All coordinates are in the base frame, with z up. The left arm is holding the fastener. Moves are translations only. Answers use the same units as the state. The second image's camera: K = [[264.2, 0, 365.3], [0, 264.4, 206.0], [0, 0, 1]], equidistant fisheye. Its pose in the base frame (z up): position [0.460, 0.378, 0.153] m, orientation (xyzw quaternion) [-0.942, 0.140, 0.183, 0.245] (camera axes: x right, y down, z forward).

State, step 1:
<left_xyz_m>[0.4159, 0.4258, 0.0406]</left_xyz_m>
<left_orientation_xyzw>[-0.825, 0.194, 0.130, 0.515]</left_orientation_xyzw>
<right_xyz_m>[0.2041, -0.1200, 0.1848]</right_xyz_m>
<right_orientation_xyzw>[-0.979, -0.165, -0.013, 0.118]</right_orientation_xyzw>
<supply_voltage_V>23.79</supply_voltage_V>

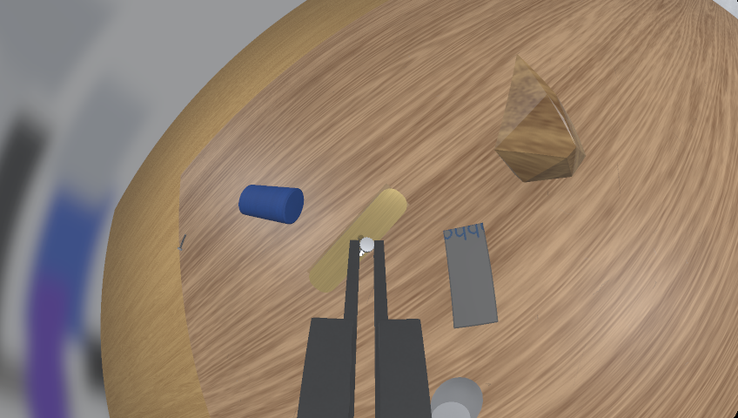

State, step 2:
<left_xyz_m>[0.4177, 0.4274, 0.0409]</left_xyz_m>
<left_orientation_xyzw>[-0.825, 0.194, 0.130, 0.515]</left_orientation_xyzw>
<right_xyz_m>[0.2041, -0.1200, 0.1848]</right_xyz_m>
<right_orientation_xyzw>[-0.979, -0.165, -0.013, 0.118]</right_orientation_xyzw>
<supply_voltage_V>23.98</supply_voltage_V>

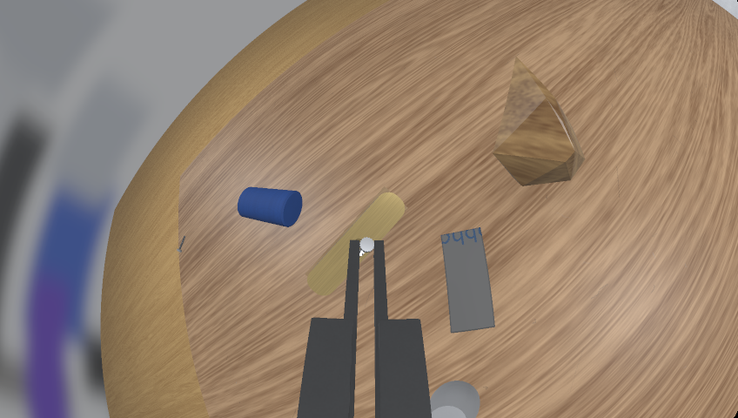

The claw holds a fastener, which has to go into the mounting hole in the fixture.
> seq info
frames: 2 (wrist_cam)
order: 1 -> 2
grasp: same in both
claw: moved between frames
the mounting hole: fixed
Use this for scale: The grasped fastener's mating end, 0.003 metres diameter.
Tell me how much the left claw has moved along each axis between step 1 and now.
[0.0018, 0.0016, 0.0003]
